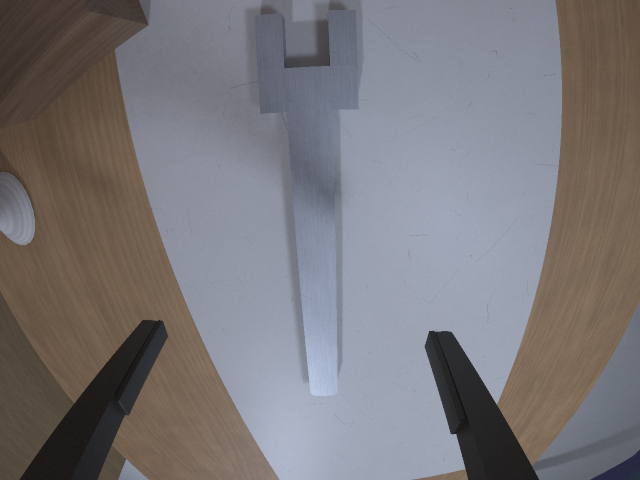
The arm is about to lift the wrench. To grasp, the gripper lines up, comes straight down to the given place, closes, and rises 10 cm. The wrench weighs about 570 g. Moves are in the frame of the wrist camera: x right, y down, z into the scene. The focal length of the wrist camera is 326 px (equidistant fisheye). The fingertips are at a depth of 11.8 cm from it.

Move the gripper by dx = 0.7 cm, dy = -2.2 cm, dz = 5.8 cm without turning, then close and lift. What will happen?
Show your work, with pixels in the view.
Open fingertips: (221, 263) and (407, 268)
Their height above the table: 1.6 cm
Way in: clear.
Between the pads: nothing. They close 0.4 cm short of it.
Answer: The fingers miss it, and close on air.
